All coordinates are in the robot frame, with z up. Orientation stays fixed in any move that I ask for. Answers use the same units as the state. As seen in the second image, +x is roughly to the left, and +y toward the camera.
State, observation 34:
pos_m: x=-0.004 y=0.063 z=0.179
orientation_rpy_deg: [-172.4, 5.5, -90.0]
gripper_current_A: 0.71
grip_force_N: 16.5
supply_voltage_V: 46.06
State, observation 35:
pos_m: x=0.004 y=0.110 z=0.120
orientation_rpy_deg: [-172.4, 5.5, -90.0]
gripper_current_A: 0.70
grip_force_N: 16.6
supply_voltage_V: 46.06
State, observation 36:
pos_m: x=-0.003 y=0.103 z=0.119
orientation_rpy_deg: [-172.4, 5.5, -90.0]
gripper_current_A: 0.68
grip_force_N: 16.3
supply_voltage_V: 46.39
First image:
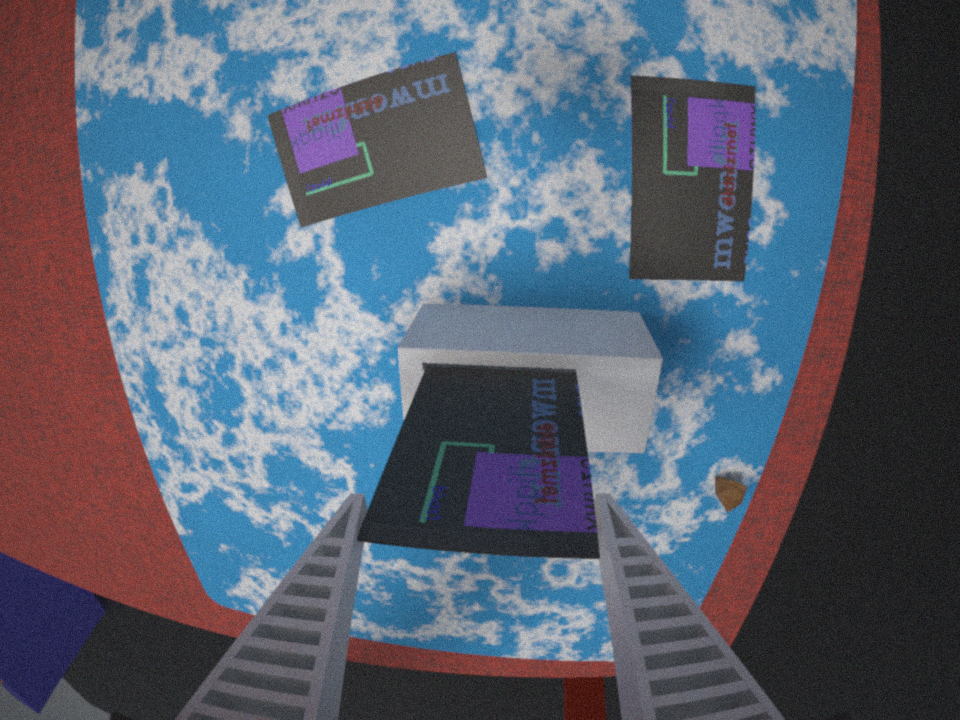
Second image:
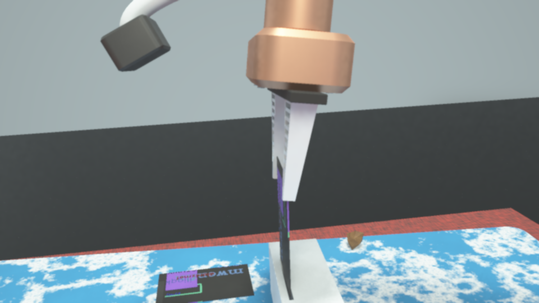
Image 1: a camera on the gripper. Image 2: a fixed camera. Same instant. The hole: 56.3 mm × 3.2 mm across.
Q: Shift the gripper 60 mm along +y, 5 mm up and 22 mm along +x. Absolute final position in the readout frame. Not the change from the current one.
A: x=0.019 y=0.163 z=0.124
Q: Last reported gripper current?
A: 0.68 A
